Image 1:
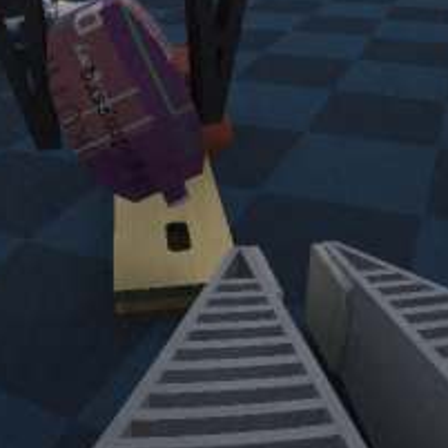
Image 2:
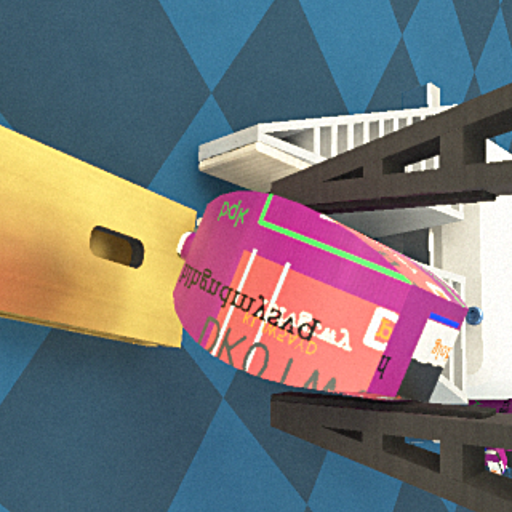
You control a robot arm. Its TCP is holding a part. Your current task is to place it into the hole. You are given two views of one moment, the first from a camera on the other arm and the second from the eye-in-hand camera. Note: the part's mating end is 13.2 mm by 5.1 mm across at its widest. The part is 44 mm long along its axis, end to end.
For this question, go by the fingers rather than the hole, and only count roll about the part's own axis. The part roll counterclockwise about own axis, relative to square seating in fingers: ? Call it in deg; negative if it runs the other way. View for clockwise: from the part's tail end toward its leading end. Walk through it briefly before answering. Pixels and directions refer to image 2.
Across its leading end, its midline runs from x=198, y=264 to x=208, y=237
Square in the fingers, that would run from x=199, y=264 to x=206, y=237
So it's rolled about 11° clockwise
=> -11
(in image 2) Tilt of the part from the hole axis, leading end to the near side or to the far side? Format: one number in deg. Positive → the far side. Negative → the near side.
7
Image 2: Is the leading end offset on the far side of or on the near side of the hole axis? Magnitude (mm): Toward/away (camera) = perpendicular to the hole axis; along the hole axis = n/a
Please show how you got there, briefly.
Image 2: leading end at x=203, y=251, hole at x=118, y=247
Image 1: leading end at x=177, y=192, hole at x=177, y=235
Let g be the gap along the axis, d the offset away from image 2's camera, and s the offset downward in image 2
s ≈ 1.4 mm
In image 2 it looks 14.5 mm out along the axis: 0.7 g + 0.71 d - 0.01 s = 14.5
In image 1 it looks 9.6 mm out along the axis: 0.85 g - 0.5 d - 0.16 s = 9.6
Solving: g = 14.9 mm, d = 5.7 mm
=> 5.7 mm to the far side
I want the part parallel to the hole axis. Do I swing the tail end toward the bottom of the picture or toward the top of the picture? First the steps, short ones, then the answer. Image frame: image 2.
Leading end at x=203, y=251
30 mm back along its center line: x=338, y=311
If it were straight, that would be at x=358, y=243
The difference has a component of 66.6 px toward the bottom of the picture
At about 6.7 px/mm, that's 66.6 / 6.7 = 9.9 mm
Its tail end leans asin(9.9 / 30) = 19° that way, so its leading end points toward the top of the picture
=> up
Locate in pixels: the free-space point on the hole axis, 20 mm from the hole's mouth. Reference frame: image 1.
x=172, y=160
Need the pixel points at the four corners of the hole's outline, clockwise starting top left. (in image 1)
x=164, y=222, x=186, y=220, x=192, y=250, x=168, y=252
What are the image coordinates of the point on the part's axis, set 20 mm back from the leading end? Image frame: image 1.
x=137, y=114
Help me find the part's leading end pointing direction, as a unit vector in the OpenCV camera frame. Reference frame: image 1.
[0.43, 0.84, 0.32]
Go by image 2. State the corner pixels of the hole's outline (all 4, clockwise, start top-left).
x=92, y=222, x=145, y=241, x=142, y=270, x=87, y=253
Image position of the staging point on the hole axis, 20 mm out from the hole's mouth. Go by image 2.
x=205, y=242
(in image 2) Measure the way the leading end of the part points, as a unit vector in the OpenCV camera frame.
[-0.70, -0.34, 0.63]
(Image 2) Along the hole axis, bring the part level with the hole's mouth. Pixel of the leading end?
x=140, y=254
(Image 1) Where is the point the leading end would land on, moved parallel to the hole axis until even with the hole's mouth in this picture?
x=180, y=249
